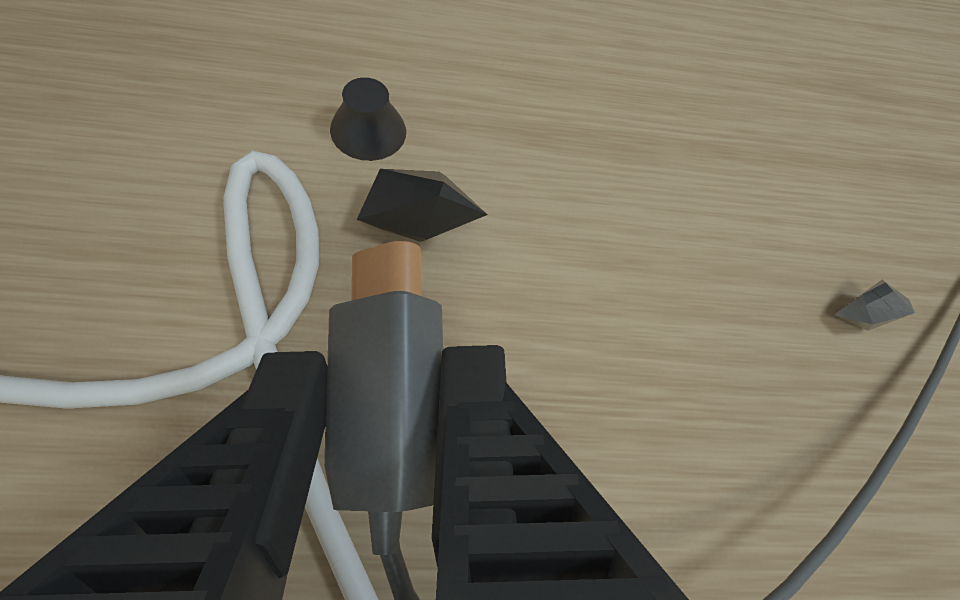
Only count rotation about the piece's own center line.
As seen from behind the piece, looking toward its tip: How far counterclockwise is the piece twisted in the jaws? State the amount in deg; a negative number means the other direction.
30.0
